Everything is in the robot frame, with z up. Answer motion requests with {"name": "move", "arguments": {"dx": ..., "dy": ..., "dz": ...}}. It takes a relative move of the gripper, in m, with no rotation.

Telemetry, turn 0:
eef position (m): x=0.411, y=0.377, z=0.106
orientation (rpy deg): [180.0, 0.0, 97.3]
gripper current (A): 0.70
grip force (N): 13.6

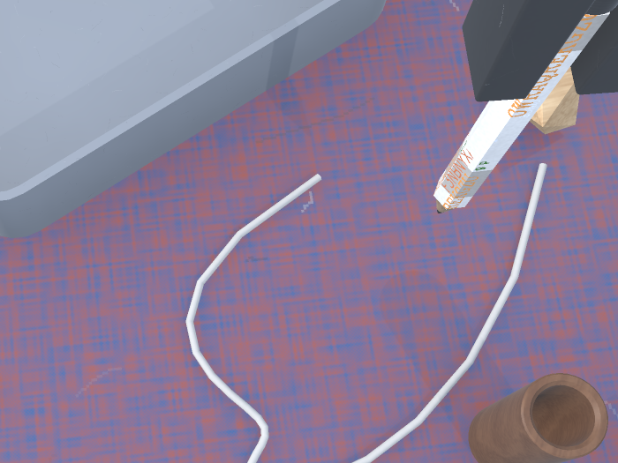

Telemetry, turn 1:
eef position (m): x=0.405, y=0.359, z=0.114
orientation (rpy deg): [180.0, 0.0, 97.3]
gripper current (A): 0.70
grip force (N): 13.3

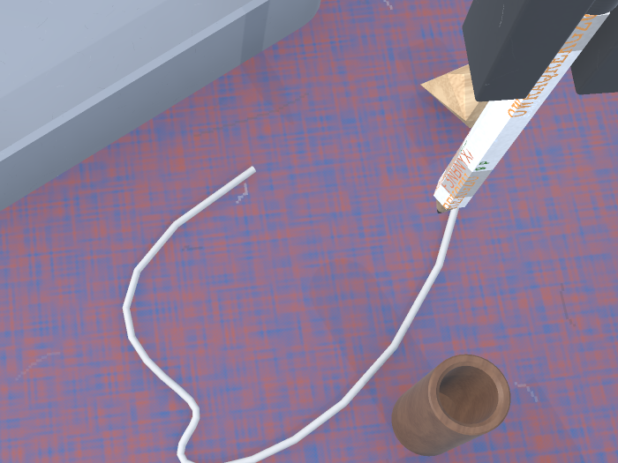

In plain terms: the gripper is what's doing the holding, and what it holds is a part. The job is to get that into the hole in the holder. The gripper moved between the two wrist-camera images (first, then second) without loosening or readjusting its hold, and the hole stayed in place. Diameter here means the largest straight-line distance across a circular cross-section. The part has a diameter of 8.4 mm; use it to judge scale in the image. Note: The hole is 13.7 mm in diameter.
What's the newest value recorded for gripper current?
0.70 A
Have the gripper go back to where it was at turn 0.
{"name": "move", "arguments": {"dx": 0.006, "dy": 0.018, "dz": -0.008}}
